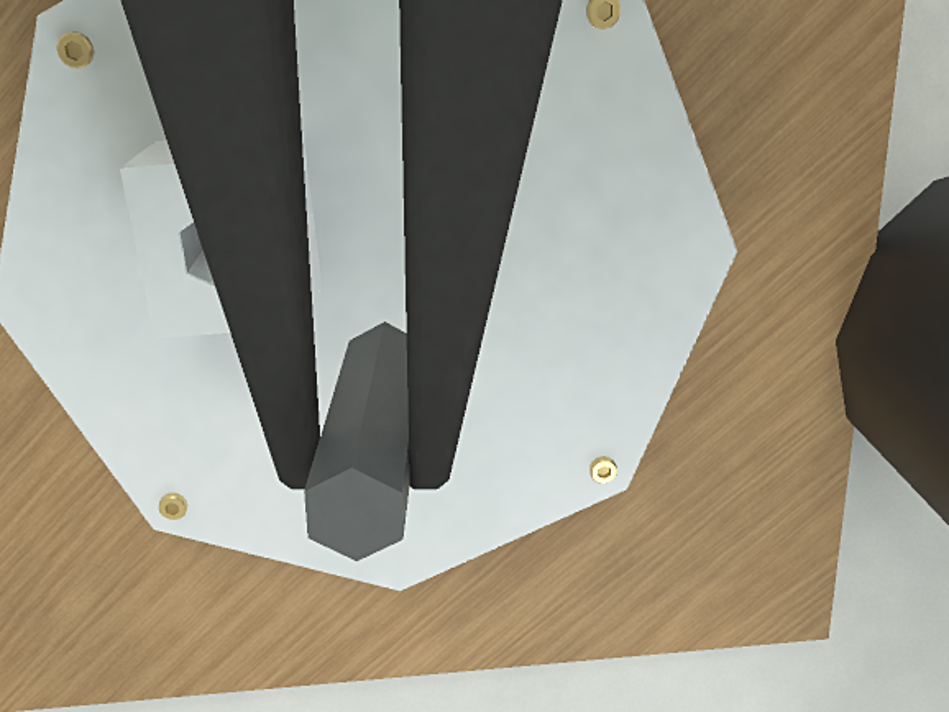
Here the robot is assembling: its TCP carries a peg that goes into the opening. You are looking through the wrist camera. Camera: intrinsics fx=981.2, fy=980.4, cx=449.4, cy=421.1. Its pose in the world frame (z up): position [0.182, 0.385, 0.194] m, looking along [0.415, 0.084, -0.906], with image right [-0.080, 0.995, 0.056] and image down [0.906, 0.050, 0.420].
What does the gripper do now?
Swing the peg's rear end 4° to the right and 4° toward the viewer, pivoting on its tip. Twist it 4° anticlockwise, as seen from its rear end. Shift the peg 27.3 mm to the left. Then guide it straight in.
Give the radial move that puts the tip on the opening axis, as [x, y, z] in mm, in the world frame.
[-6.1, -26.6, 0.0]
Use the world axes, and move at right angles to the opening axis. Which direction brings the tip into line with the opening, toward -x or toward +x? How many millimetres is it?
6.1 mm -x
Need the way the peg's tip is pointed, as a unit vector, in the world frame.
[-0.06, 0.08, -1.00]
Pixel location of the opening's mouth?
(219, 250)
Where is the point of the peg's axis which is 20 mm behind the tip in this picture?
(371, 429)
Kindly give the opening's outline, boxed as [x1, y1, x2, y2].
[180, 210, 258, 288]
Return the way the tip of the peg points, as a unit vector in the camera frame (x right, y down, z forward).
[0.03, -0.47, 0.88]
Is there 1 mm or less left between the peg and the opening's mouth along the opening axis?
No
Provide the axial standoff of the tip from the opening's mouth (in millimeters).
27.8
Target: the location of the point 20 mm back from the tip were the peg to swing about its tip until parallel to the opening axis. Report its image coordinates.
(385, 421)
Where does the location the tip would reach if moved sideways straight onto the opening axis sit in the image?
(186, 305)
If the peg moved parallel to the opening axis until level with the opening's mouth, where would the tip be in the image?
(386, 297)
